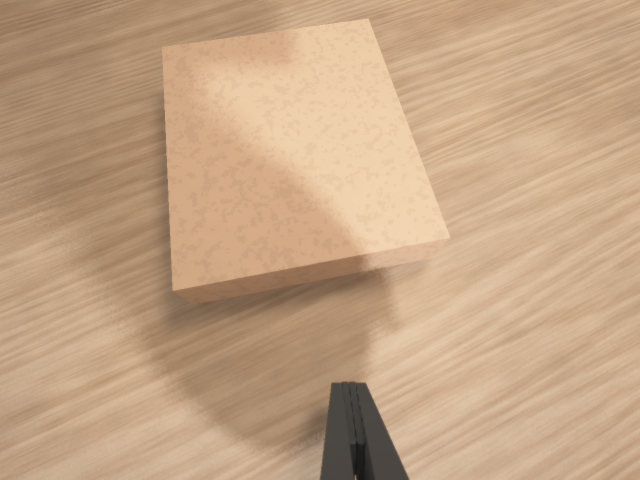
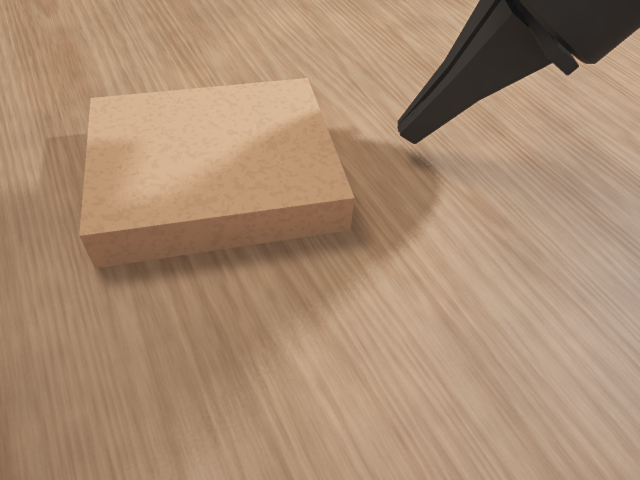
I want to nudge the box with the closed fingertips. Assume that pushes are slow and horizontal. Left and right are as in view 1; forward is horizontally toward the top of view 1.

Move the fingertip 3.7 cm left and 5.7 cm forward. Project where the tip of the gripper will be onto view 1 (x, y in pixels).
(253, 243)

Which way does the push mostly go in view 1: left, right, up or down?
up

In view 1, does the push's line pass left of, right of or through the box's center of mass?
Left of it

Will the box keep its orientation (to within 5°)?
No.

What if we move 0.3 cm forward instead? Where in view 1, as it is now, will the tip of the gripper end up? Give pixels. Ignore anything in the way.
(347, 387)

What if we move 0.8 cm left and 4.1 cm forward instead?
(323, 281)
